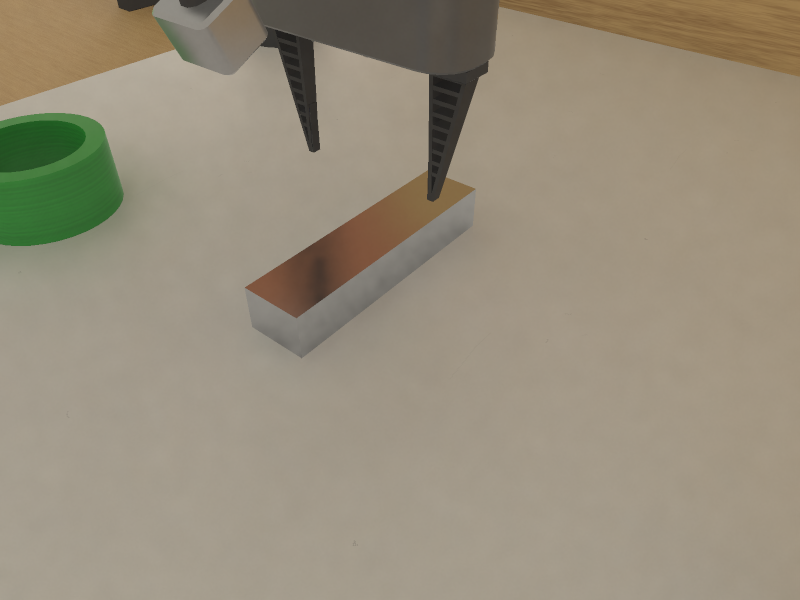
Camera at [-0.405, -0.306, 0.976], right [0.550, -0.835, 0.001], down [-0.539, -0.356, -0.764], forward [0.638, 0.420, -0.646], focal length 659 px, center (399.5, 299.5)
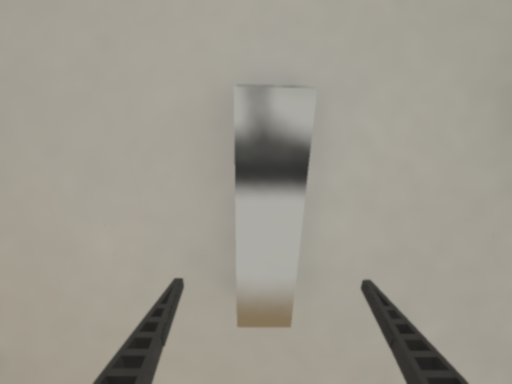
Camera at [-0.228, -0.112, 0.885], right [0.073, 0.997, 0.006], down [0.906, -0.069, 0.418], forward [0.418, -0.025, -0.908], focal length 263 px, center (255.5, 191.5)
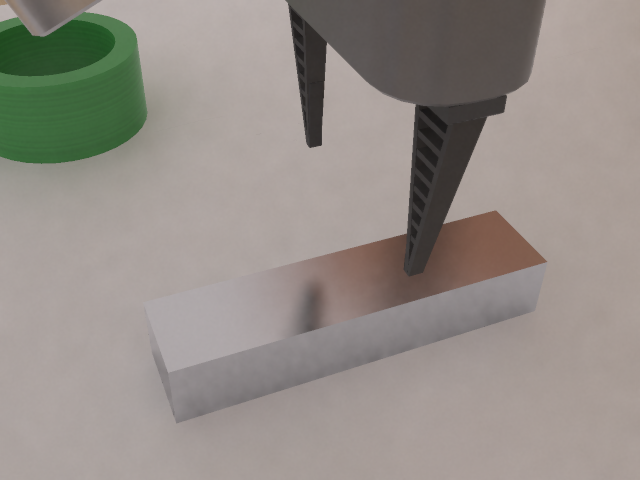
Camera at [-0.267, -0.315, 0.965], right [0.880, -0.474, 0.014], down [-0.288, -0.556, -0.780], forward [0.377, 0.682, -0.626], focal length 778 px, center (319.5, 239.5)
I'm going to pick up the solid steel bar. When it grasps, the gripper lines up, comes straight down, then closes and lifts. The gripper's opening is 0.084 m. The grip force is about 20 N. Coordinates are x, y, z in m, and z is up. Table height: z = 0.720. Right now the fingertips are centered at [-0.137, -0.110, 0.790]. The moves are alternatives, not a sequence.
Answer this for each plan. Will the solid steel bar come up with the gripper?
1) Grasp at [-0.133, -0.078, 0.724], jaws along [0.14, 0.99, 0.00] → No.
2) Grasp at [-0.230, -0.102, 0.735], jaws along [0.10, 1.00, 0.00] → No.
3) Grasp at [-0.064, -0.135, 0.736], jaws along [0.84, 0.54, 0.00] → No.
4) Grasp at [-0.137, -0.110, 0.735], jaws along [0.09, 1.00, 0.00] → Yes.
